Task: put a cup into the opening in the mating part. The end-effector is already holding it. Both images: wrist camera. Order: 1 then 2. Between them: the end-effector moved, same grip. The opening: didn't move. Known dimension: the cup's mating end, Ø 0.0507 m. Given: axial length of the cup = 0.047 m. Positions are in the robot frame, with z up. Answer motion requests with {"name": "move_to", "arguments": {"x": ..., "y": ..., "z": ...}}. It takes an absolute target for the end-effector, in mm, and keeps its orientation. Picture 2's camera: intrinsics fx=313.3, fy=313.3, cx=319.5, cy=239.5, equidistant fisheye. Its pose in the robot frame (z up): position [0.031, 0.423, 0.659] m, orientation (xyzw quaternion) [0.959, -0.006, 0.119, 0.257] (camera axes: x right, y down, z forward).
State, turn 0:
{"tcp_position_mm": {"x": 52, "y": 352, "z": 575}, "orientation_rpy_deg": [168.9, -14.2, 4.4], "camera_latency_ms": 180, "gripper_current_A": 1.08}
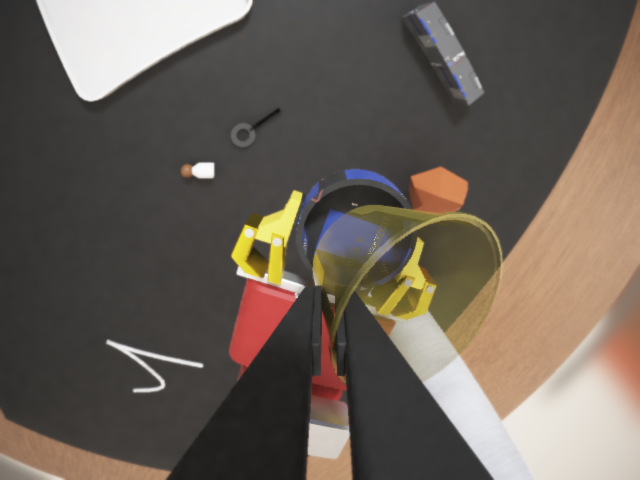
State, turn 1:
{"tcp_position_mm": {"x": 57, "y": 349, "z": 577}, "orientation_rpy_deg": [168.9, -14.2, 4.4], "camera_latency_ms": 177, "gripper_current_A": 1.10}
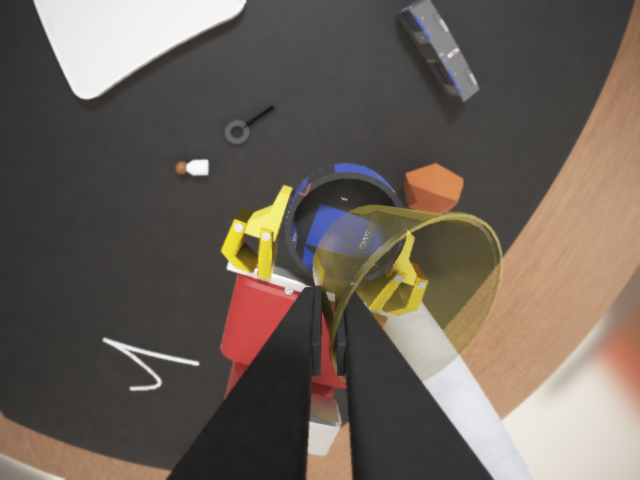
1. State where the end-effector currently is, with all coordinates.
{"x": 57, "y": 349, "z": 577}
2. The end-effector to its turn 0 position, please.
{"name": "move_to", "arguments": {"x": 52, "y": 352, "z": 575}}
